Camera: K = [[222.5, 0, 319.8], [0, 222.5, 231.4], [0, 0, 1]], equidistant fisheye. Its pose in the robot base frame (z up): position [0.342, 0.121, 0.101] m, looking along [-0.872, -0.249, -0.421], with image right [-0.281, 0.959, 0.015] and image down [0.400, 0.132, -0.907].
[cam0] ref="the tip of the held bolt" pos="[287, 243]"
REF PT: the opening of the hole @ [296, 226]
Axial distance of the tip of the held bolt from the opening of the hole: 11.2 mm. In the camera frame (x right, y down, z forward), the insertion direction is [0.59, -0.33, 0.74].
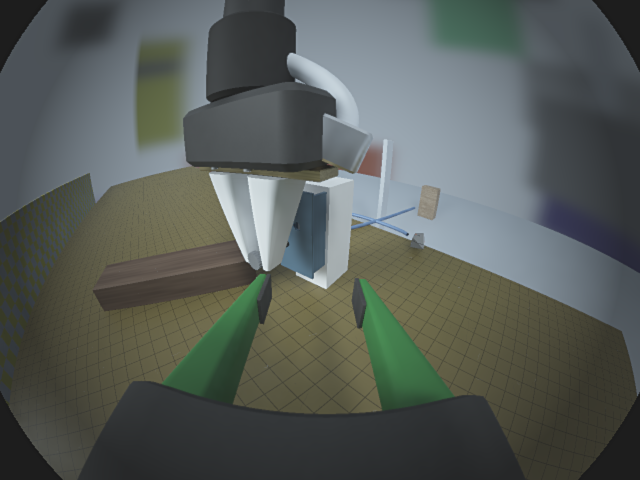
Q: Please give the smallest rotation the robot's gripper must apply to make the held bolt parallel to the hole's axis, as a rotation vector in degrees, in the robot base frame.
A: [0, 0, 0]
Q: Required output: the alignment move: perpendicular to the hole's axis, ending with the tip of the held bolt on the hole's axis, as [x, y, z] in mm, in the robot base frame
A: [0.5, 1.4, 12.2]
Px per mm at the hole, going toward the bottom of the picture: 1.2
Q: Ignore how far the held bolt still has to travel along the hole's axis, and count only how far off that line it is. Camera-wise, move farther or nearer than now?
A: Nearer
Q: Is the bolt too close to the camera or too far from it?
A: Too far
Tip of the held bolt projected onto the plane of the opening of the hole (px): [295, 238]
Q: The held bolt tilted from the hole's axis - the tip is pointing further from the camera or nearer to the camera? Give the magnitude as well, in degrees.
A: 0 degrees
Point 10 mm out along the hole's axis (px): [288, 230]
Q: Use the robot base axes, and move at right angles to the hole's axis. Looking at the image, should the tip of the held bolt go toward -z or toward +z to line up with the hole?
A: +z
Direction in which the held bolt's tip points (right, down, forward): [0.59, -0.33, 0.74]
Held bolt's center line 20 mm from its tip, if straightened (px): [269, 252]
